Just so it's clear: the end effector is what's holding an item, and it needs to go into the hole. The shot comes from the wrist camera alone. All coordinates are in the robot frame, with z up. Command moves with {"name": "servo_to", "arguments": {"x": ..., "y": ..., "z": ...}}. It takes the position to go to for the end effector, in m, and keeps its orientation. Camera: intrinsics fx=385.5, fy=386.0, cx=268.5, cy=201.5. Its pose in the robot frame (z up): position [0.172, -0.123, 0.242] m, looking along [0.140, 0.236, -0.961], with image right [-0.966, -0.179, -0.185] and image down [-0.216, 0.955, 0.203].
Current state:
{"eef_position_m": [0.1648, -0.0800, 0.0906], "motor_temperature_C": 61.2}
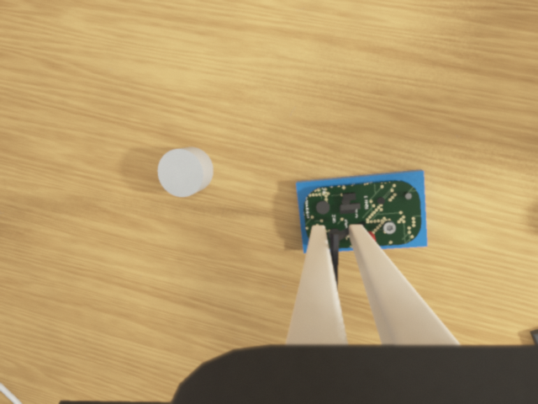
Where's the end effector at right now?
[0.1648, -0.0800, 0.0906]
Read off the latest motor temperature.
61.2 C
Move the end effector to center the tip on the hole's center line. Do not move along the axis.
{"name": "servo_to", "arguments": {"x": 0.1497, "y": -0.0792, "z": 0.0906}}
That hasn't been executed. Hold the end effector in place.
{"name": "servo_to", "arguments": {"x": 0.1648, "y": -0.0800, "z": 0.0906}}
